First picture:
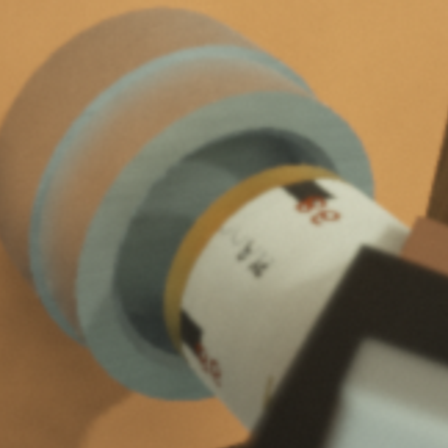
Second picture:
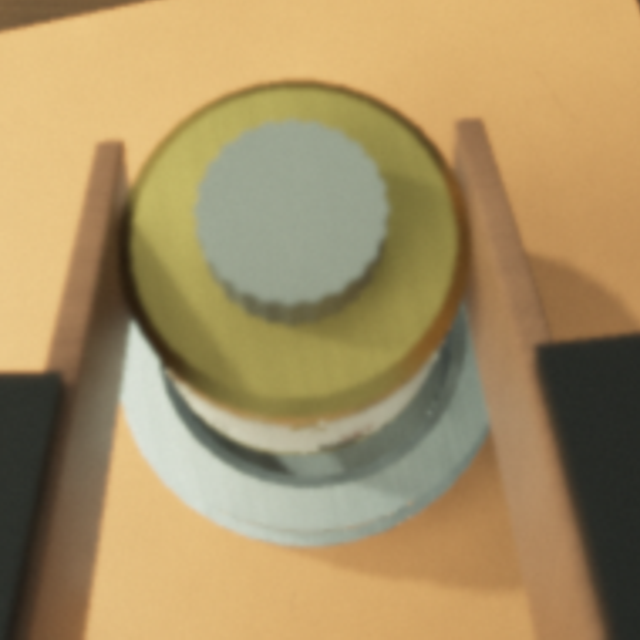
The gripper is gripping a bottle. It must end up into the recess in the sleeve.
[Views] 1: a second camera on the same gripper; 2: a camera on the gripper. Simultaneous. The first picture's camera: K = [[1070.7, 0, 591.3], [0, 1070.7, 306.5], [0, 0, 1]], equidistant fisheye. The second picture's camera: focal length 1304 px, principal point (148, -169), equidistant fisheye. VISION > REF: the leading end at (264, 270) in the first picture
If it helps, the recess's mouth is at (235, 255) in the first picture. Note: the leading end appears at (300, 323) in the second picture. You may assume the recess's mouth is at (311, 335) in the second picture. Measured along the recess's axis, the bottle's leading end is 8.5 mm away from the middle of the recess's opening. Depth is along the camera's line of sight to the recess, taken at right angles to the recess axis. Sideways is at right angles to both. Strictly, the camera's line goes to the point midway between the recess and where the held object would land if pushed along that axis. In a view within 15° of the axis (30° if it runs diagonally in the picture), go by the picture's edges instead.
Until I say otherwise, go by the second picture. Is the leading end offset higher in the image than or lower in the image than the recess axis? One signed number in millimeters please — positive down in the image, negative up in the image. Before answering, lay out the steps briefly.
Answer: Leading end at (300, 323), recess at (311, 335)
Gap along the axis ≈ 8.5 mm
Pushed straight in, it lands at (301, 333)
Its miss has a component of 3.2 px up in the image
Scale that way ≈ 6.17 px/mm
Offset = 3.2 / 6.17 = 0.5 mm
=> -0.5
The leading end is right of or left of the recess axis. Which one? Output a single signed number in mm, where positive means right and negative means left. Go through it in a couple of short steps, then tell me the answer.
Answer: Leading end at (300, 323), recess at (311, 335)
Gap along the axis ≈ 8.5 mm
Pushed straight in, it lands at (301, 333)
Its miss has a component of 9.8 px left
Scale that way ≈ 6.42 px/mm
Offset = 9.8 / 6.42 = 1.5 mm
=> -1.5
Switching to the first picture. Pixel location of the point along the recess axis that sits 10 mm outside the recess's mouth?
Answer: (264, 282)
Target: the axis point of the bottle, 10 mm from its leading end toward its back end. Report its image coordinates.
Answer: (295, 298)
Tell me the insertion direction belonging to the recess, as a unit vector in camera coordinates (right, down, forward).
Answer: [-0.70, -0.49, 0.51]
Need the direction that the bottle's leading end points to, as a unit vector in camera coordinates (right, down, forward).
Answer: [-0.71, -0.49, 0.51]
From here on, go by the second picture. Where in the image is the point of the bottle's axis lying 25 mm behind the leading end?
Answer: (297, 287)
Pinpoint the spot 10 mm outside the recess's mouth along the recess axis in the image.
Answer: (310, 324)
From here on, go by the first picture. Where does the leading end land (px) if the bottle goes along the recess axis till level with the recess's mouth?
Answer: (240, 247)
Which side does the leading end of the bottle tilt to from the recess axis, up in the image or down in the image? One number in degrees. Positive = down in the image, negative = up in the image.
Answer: 0
